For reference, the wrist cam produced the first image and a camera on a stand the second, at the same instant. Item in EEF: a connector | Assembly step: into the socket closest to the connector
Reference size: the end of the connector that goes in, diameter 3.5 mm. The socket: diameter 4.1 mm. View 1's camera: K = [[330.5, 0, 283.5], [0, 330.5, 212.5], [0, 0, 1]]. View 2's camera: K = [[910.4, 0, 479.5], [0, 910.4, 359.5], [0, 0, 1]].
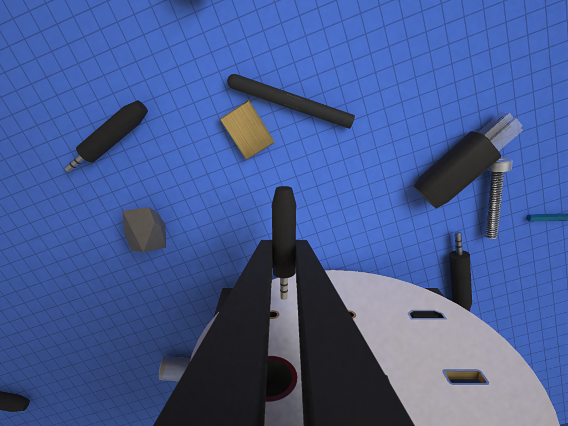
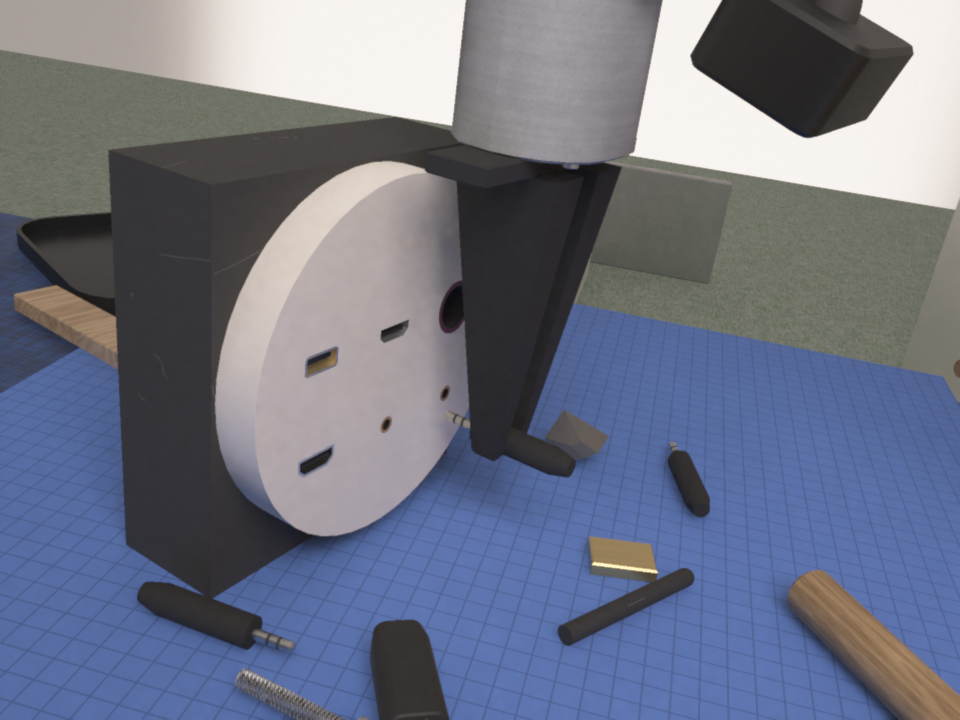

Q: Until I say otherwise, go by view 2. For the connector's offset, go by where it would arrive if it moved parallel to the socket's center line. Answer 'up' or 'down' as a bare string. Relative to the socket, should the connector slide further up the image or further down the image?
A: up
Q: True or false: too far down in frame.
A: True
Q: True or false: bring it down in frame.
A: False
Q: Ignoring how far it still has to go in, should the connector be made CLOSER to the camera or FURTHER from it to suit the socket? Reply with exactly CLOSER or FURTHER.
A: FURTHER
